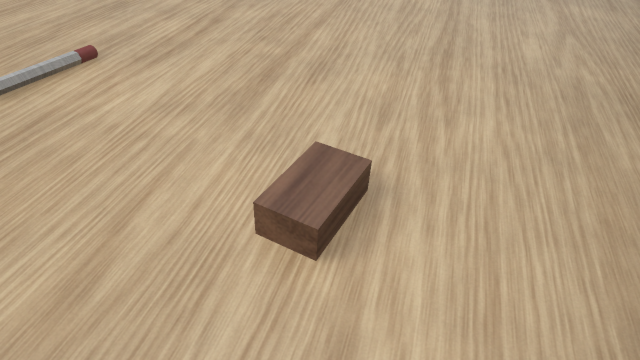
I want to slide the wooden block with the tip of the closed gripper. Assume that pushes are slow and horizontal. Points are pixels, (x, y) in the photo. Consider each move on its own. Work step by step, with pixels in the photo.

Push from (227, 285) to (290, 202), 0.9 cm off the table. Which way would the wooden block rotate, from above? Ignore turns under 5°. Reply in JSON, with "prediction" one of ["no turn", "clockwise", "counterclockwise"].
Center of mass: (315, 195)
Looking along the push, its line passes 0.7 cm left of the center of mass.
Pushing on the left turns it clockwise.
Answer: {"prediction": "clockwise"}

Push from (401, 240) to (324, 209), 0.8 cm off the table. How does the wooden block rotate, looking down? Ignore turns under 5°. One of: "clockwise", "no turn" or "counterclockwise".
Center of mass: (315, 195)
Looking along the push, its line passes 0.5 cm left of the center of mass.
Pushing on the left turns it clockwise.
Answer: clockwise

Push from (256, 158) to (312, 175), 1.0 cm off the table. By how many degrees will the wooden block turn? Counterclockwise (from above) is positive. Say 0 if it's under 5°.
Center of mass: (315, 195)
Looking along the push, its line passes 1.0 cm left of the center of mass.
Pushing on the left turns it clockwise.
Answer: -17
